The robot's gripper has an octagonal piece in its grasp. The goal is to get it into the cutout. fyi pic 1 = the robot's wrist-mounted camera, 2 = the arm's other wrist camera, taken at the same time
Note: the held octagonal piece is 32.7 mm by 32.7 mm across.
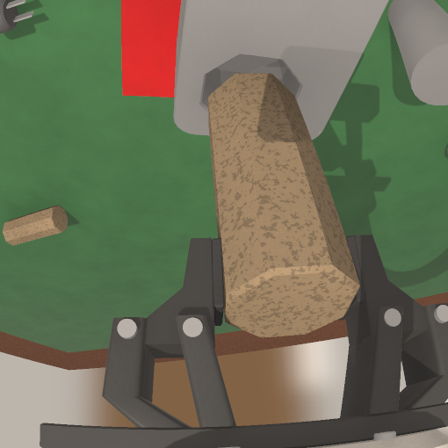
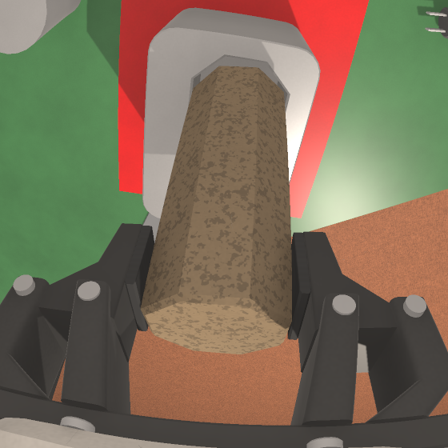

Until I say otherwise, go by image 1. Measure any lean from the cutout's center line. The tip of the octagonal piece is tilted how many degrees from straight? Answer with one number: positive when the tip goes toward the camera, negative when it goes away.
-12°

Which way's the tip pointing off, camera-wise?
Away from the camera.

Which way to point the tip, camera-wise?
Toward the camera.

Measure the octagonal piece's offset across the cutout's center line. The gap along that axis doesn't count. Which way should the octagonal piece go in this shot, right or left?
It should go right.

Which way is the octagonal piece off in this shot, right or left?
It's off to the left.

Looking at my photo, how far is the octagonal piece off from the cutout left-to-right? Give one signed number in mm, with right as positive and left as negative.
-1 mm

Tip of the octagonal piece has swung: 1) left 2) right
1

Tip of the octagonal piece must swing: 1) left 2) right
2

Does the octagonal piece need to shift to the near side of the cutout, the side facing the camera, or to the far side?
near

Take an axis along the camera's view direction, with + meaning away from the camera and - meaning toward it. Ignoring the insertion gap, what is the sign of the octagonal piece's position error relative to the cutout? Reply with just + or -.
+
